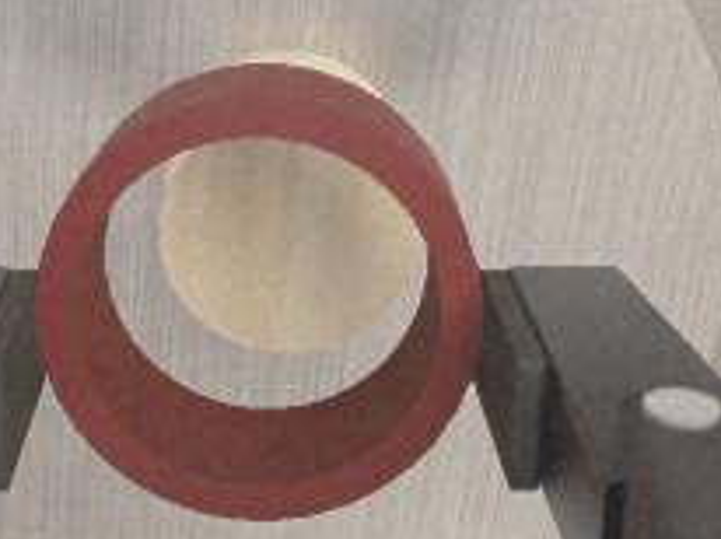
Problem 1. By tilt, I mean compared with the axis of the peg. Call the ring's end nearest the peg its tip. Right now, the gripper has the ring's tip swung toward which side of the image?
Right
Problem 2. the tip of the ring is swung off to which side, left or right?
right
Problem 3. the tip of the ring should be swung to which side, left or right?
left
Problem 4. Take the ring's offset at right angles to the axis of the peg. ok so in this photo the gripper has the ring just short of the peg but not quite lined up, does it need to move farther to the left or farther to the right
farther to the right
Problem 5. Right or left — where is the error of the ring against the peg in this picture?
Left
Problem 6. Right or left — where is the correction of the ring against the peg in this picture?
Right
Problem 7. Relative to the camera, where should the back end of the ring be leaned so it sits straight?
Away from the camera
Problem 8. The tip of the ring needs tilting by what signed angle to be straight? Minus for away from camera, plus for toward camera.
+6.7°
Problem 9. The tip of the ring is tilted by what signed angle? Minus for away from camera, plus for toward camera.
-6.7°
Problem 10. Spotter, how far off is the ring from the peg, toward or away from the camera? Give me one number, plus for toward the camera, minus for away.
+2 mm
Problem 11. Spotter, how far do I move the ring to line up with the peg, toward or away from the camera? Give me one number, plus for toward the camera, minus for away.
-2 mm
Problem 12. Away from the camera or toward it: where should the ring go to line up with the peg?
Away from it
